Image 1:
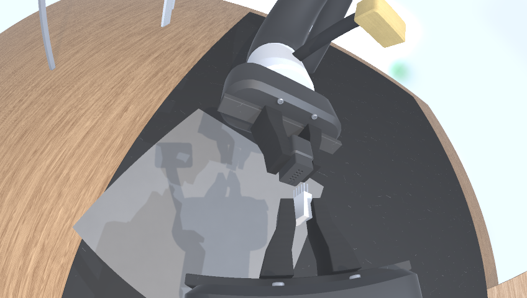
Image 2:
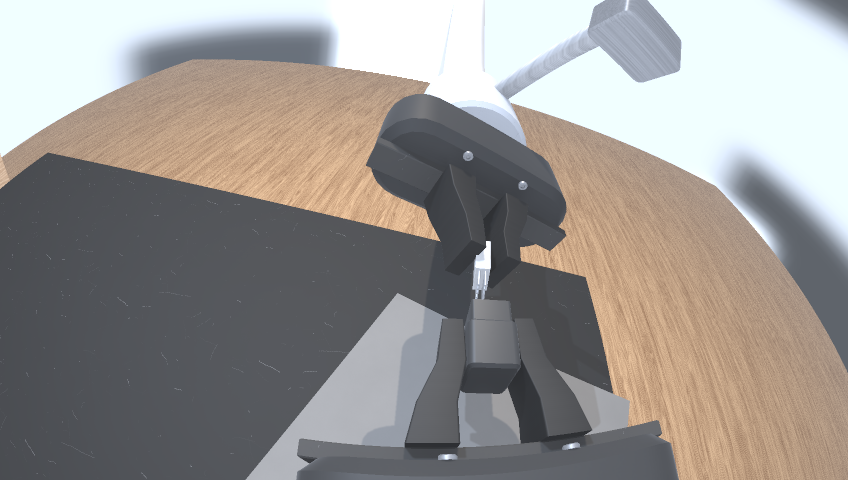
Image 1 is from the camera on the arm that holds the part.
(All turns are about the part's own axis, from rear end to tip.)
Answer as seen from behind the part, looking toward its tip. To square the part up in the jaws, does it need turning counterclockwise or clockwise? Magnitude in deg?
29° counterclockwise

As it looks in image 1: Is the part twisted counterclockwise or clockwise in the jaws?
clockwise

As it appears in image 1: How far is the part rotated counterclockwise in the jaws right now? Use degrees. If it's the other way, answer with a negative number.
-29

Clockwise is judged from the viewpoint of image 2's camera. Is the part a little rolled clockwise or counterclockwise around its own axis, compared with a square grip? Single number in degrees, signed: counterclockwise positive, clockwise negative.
+29

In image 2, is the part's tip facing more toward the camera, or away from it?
toward
